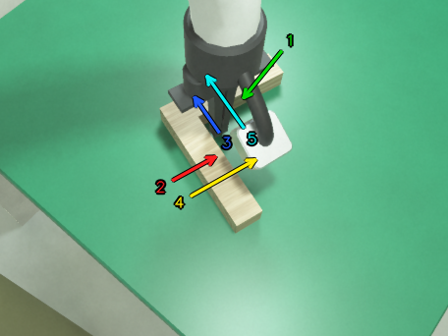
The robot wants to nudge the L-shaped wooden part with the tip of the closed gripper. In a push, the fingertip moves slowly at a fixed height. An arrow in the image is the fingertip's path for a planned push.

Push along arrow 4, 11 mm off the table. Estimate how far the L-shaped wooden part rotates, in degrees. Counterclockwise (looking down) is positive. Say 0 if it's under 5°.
32
